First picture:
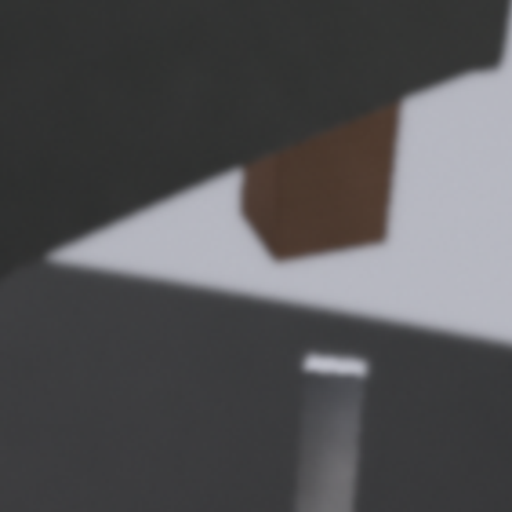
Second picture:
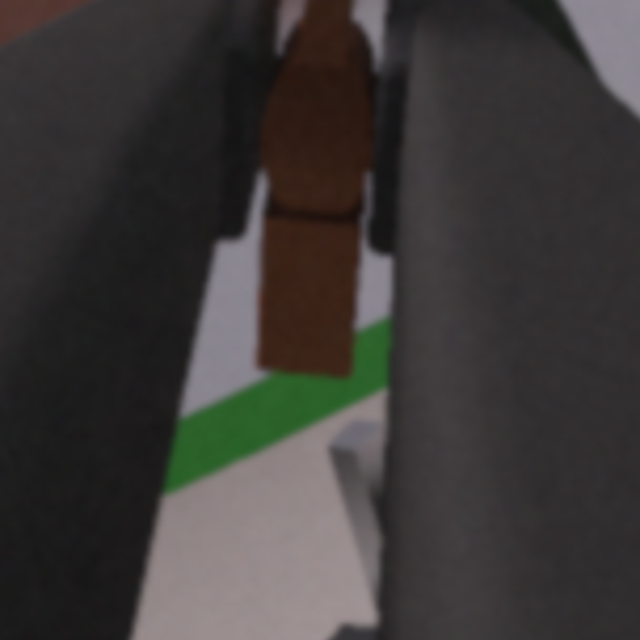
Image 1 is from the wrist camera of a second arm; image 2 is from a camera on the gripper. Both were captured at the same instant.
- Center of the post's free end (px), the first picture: [335, 365]
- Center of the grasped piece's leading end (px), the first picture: [312, 229]
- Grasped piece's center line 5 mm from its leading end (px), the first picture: [316, 177]
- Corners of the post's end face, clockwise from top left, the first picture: [308, 356], [365, 362], [363, 374], [305, 369]
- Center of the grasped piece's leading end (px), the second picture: [307, 343]
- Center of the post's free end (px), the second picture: [354, 433]
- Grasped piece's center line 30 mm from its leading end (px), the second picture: [326, 51]
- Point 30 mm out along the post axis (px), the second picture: [280, 152]
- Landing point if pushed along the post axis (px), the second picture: [336, 449]
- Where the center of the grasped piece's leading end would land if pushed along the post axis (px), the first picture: [302, 361]
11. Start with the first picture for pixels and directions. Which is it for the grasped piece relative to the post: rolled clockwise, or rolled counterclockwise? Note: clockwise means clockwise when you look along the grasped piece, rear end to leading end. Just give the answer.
Counterclockwise
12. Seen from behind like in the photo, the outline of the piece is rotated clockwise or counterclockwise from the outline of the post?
counterclockwise
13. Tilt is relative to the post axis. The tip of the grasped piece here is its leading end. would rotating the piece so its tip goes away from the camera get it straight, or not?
no
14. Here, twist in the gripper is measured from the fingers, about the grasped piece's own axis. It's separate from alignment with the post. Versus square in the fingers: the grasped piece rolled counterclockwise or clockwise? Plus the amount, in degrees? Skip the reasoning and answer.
0°
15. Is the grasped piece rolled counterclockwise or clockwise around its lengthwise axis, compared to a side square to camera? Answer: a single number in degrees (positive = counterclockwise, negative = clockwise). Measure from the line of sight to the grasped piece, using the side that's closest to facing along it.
+25
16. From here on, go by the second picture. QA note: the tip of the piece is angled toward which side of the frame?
Left
